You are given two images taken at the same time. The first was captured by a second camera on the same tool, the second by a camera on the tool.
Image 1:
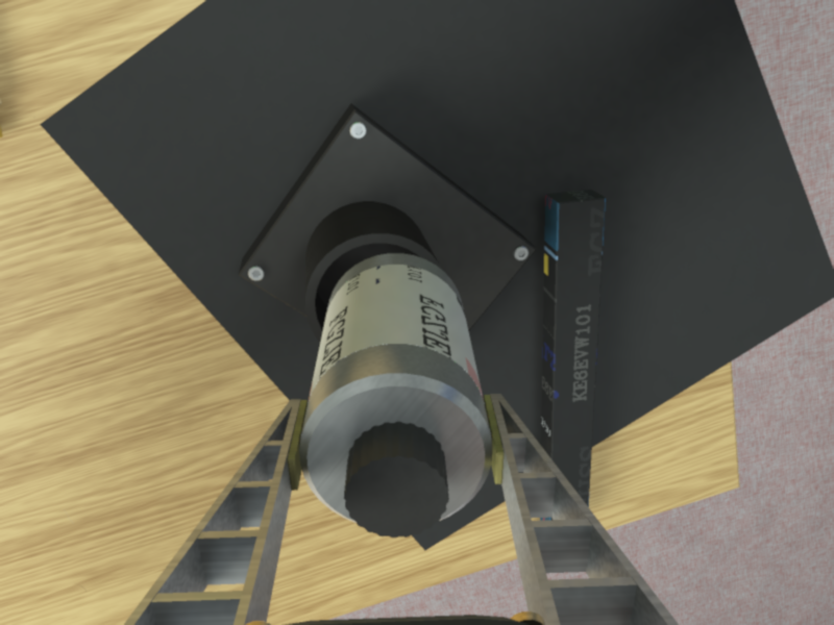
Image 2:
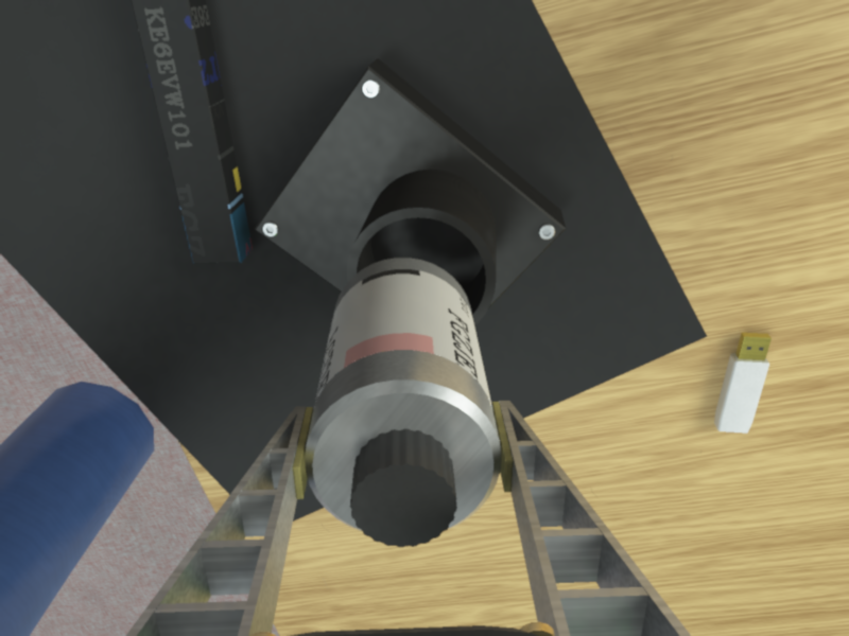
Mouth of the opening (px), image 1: (378, 303)
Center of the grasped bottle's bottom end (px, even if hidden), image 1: (395, 313)
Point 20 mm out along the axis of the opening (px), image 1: (384, 326)
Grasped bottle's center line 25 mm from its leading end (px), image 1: (395, 350)
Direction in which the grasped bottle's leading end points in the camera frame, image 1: [-0.03, -0.43, 0.90]
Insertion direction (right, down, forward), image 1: [-0.15, -0.39, 0.91]
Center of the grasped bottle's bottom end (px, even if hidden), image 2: (402, 319)
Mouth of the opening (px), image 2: (420, 279)
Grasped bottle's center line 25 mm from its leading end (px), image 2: (403, 356)
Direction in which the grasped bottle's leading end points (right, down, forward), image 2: [-0.03, -0.43, 0.90]
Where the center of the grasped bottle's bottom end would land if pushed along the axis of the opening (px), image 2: (410, 291)
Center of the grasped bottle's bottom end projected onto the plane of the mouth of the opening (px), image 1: (388, 290)
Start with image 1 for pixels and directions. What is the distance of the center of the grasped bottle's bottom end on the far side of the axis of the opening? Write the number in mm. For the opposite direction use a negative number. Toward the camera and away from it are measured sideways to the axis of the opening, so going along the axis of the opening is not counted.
-3.6
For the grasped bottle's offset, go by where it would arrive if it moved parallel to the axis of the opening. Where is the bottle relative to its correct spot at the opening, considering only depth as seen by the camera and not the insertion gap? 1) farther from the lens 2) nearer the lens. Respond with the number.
2
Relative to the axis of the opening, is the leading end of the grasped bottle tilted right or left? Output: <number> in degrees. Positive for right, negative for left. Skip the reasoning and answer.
7.3
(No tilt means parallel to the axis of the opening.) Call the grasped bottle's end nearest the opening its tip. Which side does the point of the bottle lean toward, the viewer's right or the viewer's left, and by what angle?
The viewer's right, 7.3°
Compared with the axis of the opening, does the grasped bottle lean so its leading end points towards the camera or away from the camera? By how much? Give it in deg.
0.5° towards
